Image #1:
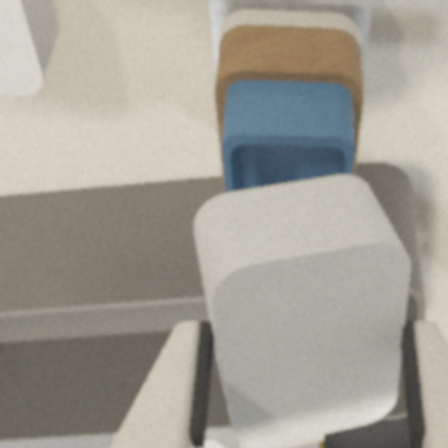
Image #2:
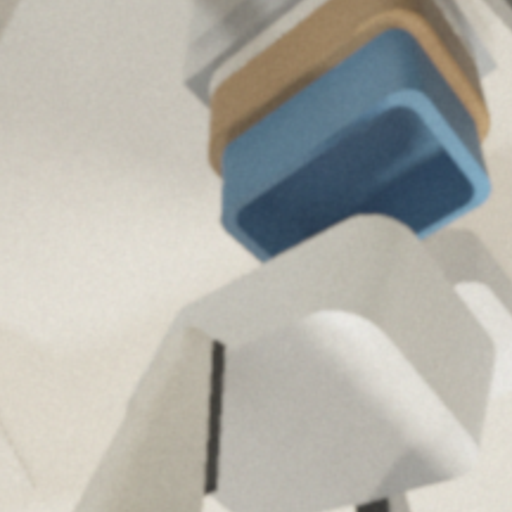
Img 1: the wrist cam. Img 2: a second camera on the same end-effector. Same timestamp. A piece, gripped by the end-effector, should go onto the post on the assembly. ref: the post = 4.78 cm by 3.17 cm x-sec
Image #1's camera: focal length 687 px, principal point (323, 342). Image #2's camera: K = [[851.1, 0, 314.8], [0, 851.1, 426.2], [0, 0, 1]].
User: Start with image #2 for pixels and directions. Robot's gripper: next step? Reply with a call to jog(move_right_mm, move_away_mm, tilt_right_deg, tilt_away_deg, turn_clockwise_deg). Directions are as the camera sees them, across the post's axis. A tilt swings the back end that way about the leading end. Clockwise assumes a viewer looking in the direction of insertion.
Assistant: jog(6.9, -3.6, 17, 6, 2)
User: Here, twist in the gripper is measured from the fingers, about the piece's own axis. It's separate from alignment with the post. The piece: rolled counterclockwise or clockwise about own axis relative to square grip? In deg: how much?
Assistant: 1 degree counterclockwise
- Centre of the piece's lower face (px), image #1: (289, 285)
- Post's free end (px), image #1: (287, 209)
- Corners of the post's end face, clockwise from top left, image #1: (219, 133), (357, 137), (341, 268), (231, 266)
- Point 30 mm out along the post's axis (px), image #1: (286, 301)
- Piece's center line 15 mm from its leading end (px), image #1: (306, 330)
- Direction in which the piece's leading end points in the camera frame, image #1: [-0.27, -0.70, 0.67]
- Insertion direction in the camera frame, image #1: [-0.01, -0.84, 0.55]
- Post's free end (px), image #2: (354, 207)
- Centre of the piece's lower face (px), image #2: (327, 341)
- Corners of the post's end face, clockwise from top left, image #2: (209, 218), (413, 79), (500, 194), (308, 305)
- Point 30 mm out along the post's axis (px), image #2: (365, 319)
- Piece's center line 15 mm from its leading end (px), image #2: (305, 401)
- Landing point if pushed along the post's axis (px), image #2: (320, 224)
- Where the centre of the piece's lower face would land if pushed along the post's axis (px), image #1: (291, 187)
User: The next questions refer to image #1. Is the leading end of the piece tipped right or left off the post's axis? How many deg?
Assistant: 14 degrees left
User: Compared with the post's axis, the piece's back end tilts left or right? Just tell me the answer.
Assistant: Right
